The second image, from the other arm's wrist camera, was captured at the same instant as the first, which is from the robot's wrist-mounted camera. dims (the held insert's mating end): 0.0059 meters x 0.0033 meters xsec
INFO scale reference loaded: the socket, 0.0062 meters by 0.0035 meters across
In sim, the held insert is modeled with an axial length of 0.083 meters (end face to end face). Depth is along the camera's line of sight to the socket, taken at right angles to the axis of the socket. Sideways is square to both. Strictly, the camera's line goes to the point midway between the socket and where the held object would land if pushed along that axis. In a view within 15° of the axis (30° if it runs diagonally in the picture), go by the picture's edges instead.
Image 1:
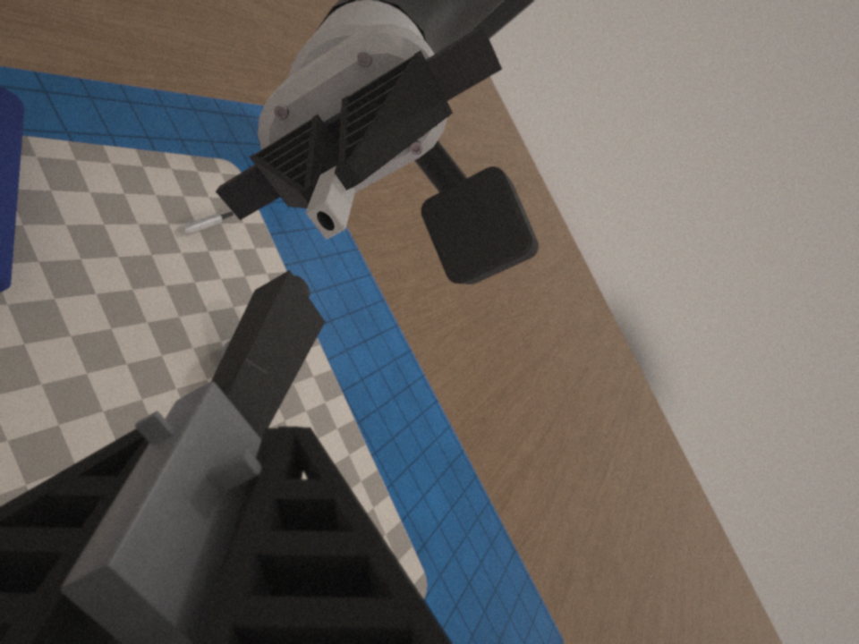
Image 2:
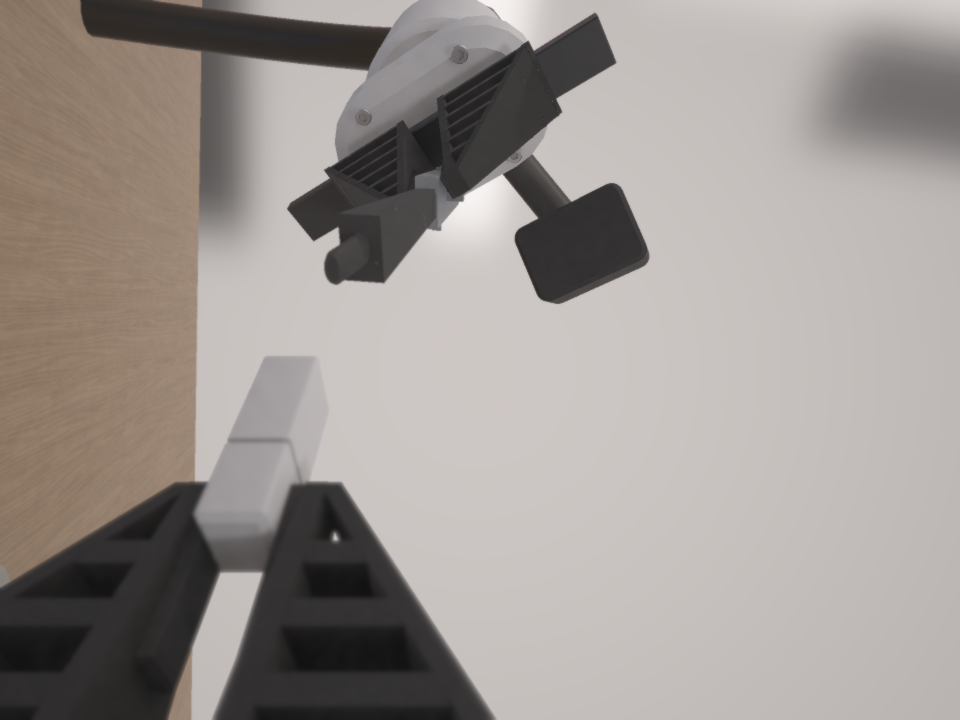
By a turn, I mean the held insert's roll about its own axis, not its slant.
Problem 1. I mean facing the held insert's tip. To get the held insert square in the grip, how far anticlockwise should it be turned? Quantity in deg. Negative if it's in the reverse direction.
30

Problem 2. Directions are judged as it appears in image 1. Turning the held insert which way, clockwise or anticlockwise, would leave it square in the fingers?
Clockwise

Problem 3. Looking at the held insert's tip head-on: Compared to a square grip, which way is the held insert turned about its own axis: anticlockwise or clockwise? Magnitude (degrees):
30° clockwise
